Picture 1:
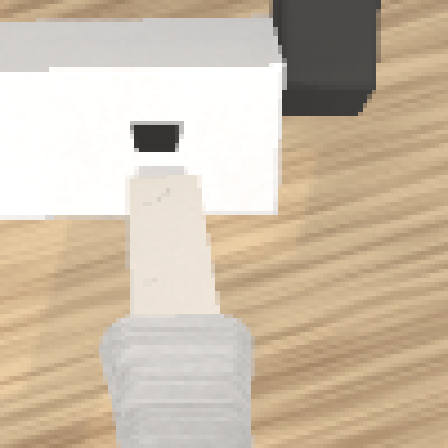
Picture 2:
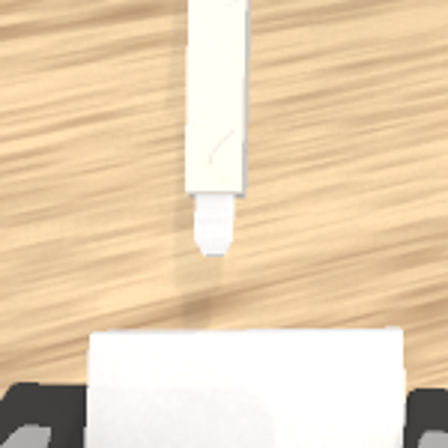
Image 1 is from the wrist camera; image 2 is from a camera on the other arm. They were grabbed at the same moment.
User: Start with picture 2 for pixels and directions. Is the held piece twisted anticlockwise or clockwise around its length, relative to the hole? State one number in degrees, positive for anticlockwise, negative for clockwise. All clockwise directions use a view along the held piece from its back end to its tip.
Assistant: 0
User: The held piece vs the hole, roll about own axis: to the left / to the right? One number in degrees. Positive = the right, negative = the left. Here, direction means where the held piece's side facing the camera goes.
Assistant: 0
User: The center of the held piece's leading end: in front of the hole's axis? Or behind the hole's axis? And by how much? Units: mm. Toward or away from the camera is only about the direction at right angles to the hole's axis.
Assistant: 0.1 mm behind
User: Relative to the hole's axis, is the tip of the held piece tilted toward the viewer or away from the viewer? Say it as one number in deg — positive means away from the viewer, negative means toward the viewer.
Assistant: 0
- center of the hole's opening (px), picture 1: (156, 138)
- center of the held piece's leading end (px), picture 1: (159, 171)
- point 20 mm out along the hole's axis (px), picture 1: (164, 216)
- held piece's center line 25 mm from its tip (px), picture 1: (170, 280)
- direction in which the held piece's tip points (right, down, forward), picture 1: [0.01, -0.58, 0.81]
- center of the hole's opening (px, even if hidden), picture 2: (213, 331)
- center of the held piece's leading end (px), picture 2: (215, 255)
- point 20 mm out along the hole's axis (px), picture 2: (216, 162)
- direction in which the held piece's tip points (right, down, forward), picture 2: [0.01, 0.99, -0.16]
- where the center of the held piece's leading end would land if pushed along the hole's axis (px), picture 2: (213, 331)
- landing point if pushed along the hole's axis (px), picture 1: (156, 138)
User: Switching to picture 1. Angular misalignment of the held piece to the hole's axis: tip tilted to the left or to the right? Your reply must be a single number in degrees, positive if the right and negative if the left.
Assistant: 0
